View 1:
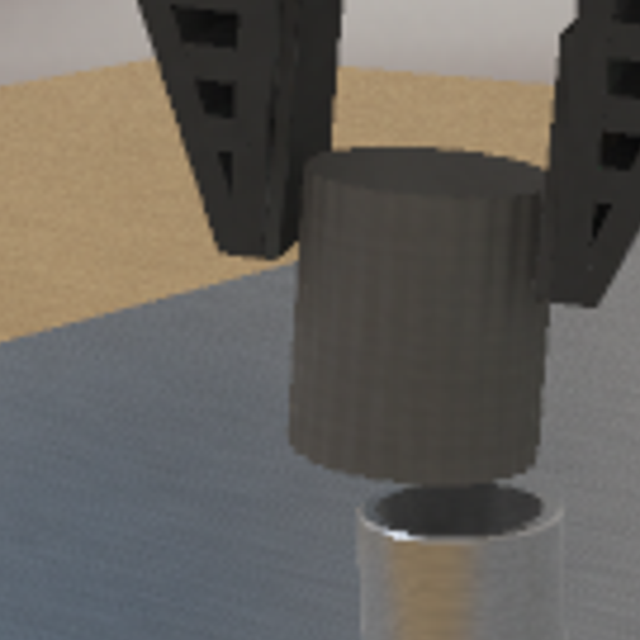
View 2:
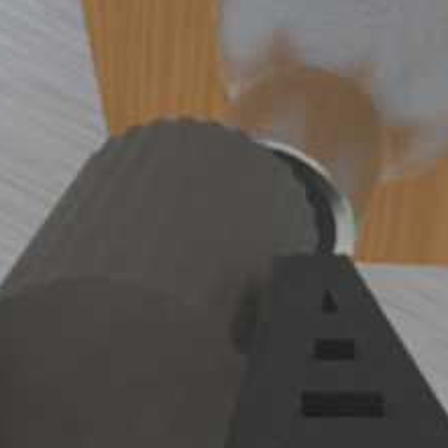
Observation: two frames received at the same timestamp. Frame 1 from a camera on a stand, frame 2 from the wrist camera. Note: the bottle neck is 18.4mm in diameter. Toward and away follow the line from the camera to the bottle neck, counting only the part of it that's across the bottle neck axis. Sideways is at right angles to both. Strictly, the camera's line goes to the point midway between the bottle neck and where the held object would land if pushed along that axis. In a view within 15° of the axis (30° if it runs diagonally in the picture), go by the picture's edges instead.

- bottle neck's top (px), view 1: (459, 507)
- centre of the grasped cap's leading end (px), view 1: (412, 446)
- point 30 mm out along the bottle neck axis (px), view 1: (450, 179)
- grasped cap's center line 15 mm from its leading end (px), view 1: (423, 286)
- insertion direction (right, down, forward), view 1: [0.05, 0.98, 0.18]
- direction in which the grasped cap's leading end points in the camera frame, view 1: [-0.04, 0.98, 0.20]
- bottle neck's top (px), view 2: (261, 225)
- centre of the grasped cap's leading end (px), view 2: (195, 227)
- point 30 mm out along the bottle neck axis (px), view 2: (147, 431)
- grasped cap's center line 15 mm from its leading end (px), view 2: (151, 321)
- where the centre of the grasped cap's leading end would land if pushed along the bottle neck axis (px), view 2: (211, 202)
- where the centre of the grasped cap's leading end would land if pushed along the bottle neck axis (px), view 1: (413, 497)
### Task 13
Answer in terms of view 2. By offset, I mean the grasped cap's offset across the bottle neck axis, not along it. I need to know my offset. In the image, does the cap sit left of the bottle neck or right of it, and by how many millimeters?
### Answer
Left of it, 5.1 mm
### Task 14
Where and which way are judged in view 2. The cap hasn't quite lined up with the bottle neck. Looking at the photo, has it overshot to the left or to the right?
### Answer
It has overshot to the left.
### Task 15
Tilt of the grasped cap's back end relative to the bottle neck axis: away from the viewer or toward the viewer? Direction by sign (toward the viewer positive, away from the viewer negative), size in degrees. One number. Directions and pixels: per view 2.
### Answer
3.2
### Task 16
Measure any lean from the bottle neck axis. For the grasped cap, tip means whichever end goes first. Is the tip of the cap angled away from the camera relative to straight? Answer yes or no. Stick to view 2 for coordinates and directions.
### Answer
yes
